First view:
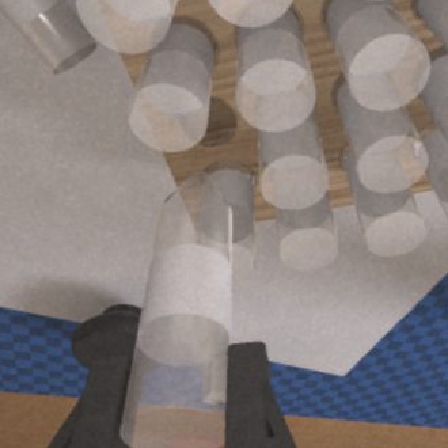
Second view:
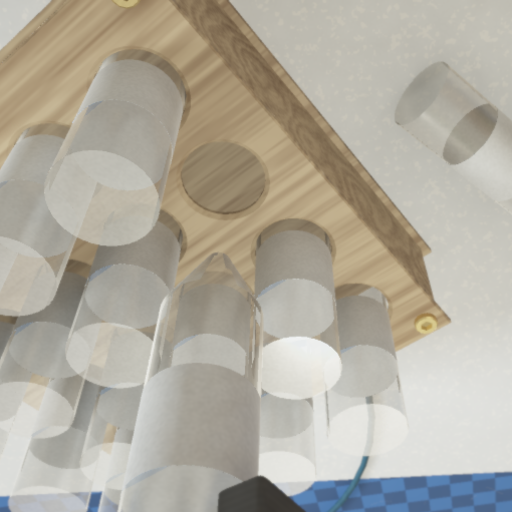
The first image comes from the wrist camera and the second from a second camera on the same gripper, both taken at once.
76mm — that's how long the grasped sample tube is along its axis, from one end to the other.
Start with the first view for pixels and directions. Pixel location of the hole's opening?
(208, 124)
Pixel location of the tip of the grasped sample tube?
(200, 176)
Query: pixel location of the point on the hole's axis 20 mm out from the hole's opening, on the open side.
(205, 157)
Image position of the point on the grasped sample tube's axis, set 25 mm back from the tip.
(194, 235)
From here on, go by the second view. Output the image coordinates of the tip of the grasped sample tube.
(218, 261)
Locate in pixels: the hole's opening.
(223, 181)
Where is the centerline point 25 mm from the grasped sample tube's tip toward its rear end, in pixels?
(208, 347)
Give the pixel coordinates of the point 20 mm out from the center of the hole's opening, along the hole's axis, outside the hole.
(217, 229)
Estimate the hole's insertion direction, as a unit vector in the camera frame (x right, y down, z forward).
[-0.04, -0.65, 0.76]
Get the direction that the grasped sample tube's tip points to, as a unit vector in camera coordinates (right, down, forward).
[-0.03, -0.66, 0.75]
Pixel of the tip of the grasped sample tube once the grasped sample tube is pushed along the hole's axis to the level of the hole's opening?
(227, 182)
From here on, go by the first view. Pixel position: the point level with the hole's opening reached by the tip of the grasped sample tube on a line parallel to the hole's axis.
(206, 122)
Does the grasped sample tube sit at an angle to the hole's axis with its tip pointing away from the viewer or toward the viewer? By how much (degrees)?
0°
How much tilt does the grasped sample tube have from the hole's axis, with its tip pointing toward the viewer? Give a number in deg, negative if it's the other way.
0
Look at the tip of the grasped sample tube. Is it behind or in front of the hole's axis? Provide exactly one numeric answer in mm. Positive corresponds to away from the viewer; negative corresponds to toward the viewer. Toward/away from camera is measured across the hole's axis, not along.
-0.5
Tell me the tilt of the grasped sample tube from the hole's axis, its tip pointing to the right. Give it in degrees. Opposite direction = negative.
-1
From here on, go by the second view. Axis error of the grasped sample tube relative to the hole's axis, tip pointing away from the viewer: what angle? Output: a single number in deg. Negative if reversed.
-1
